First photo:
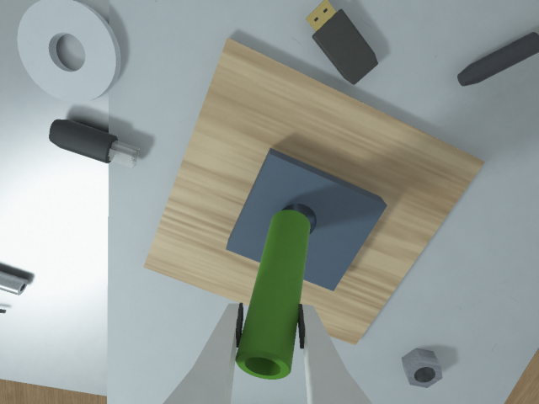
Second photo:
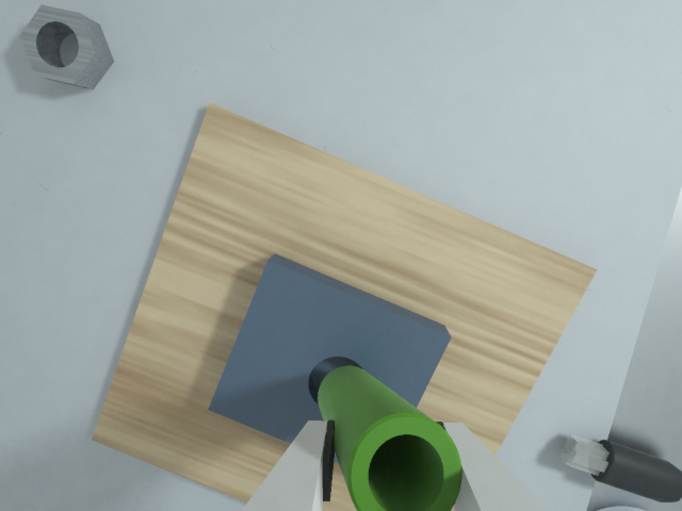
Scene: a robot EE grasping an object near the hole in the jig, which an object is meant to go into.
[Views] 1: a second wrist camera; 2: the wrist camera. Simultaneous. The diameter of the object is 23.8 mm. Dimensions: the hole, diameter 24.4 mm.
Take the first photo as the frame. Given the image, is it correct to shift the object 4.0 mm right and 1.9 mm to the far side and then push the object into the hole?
No. Tilt the object's rear end 12° right and 16° to the near side, pivoting on its tip. Then make that move, and push it straight in.
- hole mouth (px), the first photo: (296, 221)
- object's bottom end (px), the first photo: (290, 224)
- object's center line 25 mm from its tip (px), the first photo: (284, 255)
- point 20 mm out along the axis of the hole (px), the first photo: (298, 236)
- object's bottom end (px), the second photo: (348, 396)
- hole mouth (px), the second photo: (338, 384)
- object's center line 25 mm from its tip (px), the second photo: (358, 410)
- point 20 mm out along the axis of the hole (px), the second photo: (335, 410)
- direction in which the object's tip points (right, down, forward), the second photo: [-0.12, 0.13, 0.98]
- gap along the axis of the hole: 7.3 mm
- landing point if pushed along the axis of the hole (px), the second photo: (348, 388)
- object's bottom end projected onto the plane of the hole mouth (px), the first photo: (290, 219)
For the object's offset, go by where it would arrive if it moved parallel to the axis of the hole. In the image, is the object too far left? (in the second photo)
No
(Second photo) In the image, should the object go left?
Yes
